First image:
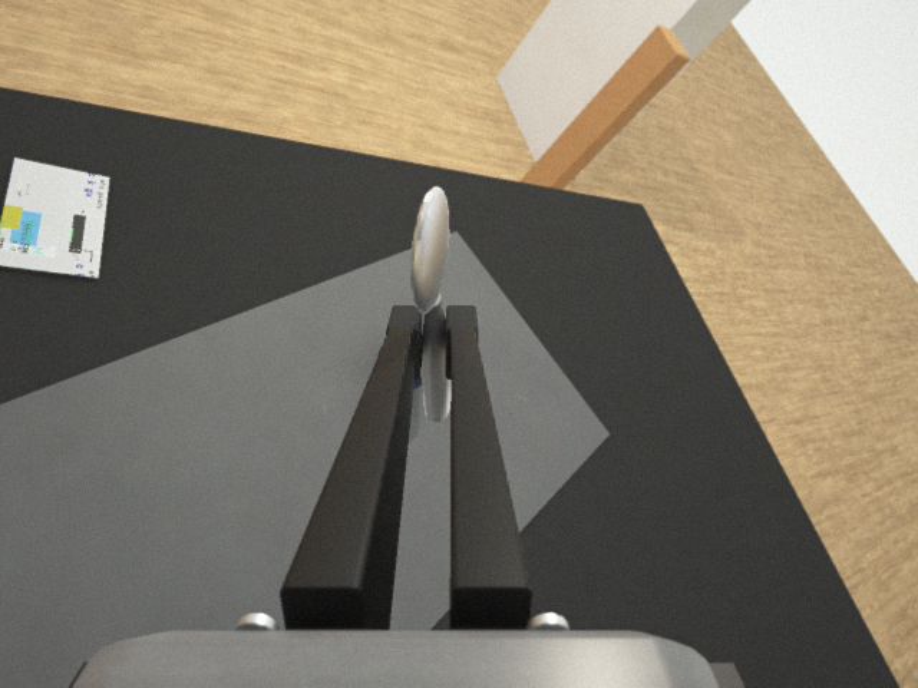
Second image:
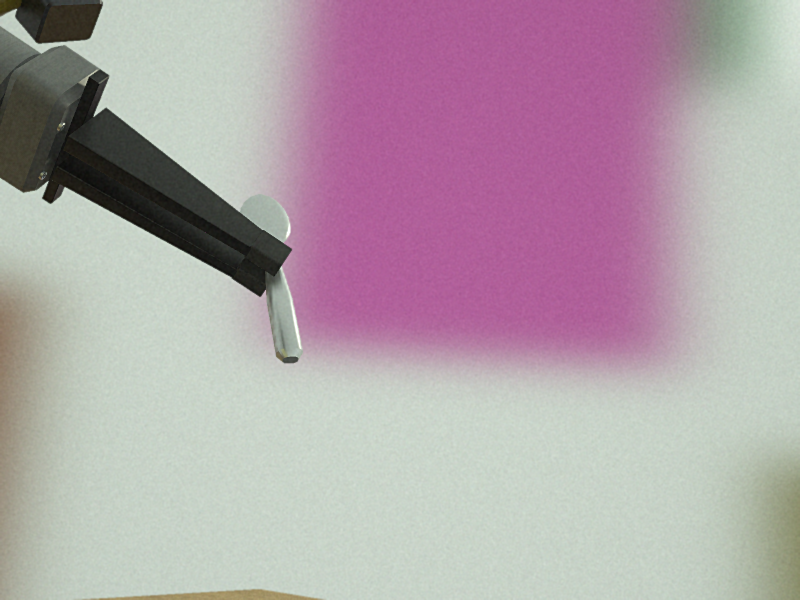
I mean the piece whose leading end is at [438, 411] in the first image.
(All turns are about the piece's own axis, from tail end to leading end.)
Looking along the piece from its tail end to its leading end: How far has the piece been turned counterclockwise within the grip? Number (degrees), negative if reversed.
-17
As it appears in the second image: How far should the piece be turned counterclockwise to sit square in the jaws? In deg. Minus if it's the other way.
-17
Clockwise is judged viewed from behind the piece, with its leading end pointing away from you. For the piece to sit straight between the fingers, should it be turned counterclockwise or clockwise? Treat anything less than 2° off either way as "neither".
Counterclockwise
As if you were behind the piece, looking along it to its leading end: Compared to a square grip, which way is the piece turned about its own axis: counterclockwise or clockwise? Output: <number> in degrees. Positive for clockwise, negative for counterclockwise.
+17
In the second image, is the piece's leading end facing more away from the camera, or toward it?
Toward
